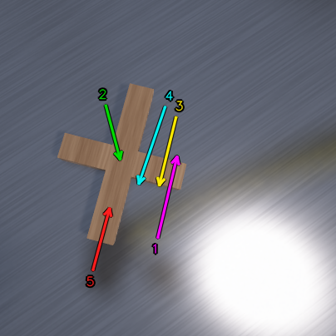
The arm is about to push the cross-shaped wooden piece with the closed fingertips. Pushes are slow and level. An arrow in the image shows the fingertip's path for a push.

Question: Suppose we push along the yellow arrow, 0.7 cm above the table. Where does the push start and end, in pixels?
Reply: From (176, 117) to (159, 185)

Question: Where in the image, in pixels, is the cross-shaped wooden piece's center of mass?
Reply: (122, 162)

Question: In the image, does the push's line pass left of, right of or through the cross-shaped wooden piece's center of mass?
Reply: Right of it

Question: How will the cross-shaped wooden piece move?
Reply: It slides, and turns clockwise by about 30° (seen from above).
